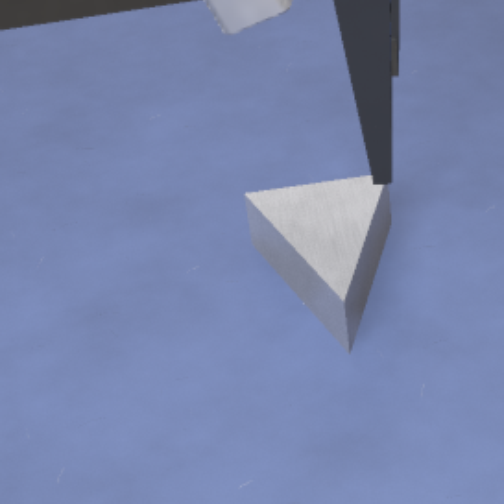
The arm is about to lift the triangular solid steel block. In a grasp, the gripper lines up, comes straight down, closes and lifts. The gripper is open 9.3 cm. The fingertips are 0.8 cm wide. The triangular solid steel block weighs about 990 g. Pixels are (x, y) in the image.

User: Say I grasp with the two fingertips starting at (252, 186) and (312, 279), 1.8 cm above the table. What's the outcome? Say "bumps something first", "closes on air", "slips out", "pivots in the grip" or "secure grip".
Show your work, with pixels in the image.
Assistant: Way in: a finger hits the triangular solid steel block at (303, 258).
Answer: bumps something first
